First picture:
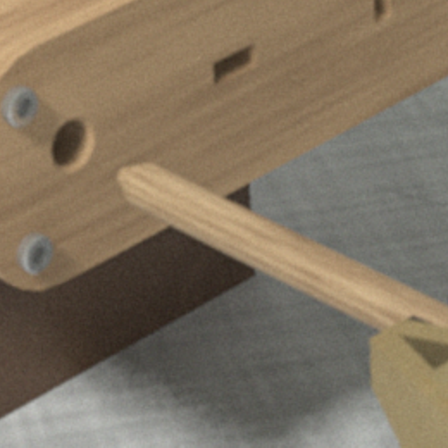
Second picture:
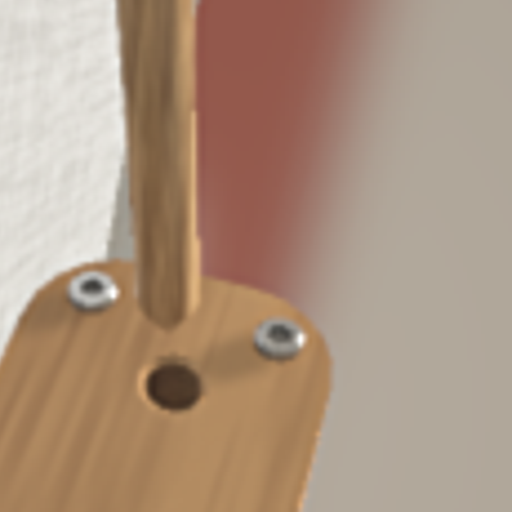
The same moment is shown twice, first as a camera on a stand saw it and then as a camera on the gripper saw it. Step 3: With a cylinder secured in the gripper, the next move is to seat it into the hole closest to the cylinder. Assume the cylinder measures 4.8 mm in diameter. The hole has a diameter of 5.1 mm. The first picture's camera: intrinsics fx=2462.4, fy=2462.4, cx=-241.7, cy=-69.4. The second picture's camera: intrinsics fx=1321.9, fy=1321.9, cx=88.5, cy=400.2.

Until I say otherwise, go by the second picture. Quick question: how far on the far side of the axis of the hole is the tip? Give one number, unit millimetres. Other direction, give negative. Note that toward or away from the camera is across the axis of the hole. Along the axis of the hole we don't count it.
0.4
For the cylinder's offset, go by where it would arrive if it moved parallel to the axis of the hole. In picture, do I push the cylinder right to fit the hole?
Yes
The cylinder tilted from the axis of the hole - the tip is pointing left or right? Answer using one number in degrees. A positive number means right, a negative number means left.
4.4
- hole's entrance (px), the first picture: (73, 144)
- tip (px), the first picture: (123, 175)
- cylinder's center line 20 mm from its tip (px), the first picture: (272, 249)
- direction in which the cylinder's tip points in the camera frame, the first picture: [-0.62, -0.28, 0.73]
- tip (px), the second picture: (168, 322)
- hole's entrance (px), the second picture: (174, 383)
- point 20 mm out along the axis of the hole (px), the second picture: (187, 221)
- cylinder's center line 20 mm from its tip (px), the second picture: (160, 140)
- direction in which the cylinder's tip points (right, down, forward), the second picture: [0.08, 0.58, 0.81]
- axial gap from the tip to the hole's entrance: 7.6 mm
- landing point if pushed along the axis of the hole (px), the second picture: (164, 378)
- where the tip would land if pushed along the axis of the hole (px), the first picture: (72, 153)
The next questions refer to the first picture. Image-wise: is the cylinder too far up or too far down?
Too far down
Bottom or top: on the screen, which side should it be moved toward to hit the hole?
top
